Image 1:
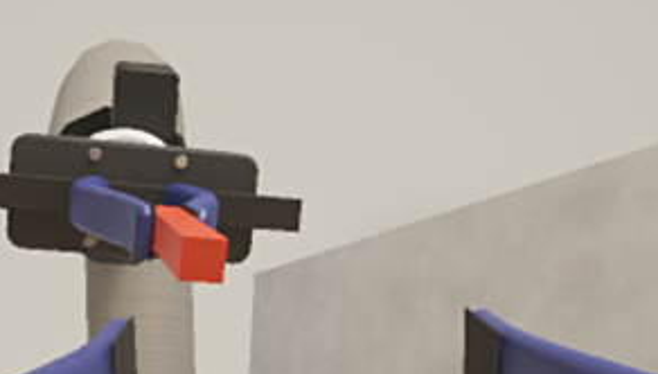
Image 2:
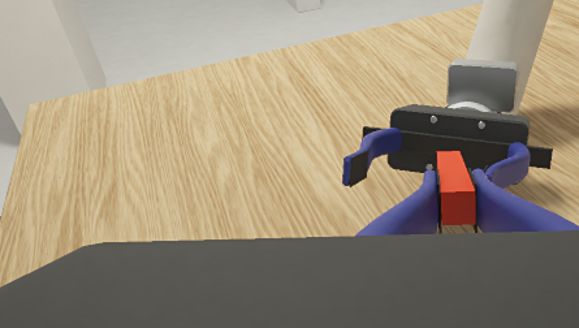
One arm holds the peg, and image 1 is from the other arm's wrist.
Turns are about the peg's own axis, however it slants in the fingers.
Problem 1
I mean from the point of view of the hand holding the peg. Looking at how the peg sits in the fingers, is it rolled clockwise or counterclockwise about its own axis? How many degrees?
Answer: 1° counterclockwise

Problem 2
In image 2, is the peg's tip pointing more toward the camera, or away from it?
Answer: Away

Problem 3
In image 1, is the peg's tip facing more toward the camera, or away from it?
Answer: Toward
